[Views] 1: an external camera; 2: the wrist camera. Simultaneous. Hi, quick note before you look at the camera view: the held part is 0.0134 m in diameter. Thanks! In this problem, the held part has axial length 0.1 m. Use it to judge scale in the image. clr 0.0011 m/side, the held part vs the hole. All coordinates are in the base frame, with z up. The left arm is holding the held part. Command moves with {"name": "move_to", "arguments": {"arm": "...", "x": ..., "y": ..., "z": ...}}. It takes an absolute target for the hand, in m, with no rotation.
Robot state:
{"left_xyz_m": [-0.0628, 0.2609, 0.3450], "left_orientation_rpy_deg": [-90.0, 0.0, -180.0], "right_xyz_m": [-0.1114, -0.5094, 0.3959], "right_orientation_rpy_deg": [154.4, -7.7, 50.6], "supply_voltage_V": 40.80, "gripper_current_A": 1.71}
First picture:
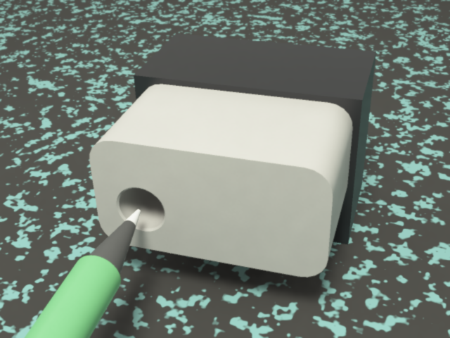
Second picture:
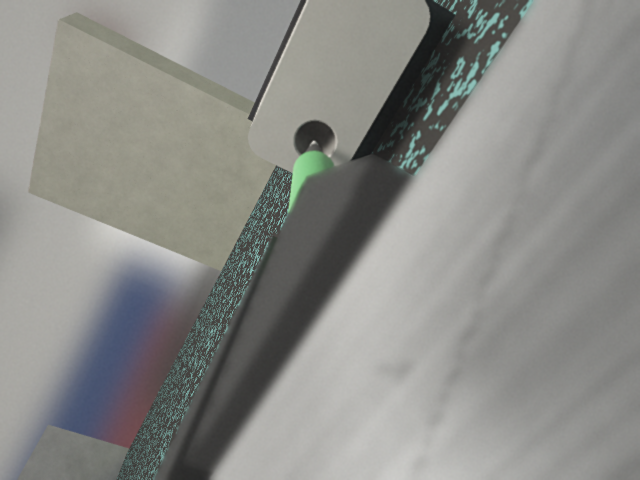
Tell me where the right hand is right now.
[-0.1114, -0.5094, 0.3959]
